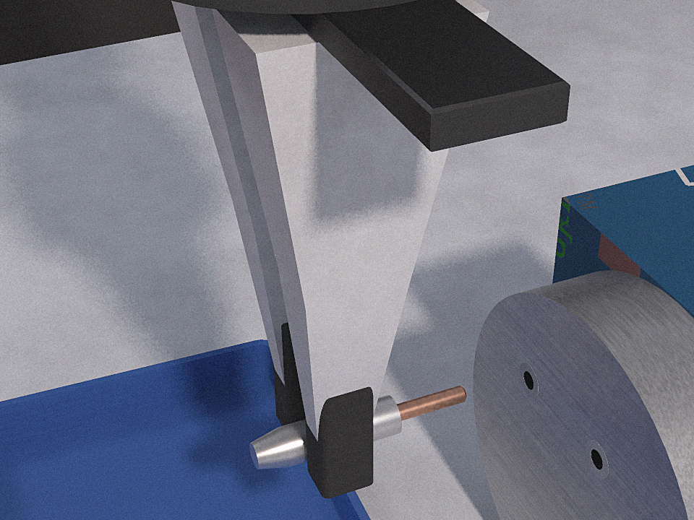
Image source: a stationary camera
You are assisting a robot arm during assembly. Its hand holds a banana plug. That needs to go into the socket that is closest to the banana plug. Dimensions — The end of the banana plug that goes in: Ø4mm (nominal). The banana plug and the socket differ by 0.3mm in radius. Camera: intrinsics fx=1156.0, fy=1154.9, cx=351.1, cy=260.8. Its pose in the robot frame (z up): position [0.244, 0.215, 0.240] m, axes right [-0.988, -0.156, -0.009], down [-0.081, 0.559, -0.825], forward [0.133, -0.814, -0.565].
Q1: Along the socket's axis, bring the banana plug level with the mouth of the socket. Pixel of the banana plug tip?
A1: [523, 375]
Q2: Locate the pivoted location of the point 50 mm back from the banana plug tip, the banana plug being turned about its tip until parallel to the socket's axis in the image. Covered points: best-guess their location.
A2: [260, 454]
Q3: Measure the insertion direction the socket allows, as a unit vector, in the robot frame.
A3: [-0.85, -0.53, 0.00]
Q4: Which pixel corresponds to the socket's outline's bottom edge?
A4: [531, 389]
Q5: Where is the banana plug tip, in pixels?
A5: [463, 393]
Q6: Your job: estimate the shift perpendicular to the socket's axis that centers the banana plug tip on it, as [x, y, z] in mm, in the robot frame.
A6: [-1.3, 2.0, 0.2]
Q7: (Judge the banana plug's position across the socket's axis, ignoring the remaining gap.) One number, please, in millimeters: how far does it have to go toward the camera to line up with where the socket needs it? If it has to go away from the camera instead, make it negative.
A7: +1.8 mm
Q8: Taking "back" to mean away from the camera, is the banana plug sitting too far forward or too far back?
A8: too far back
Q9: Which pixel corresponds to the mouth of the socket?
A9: [528, 380]
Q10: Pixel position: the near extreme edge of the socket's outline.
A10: [532, 379]
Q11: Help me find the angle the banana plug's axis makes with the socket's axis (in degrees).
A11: 0°
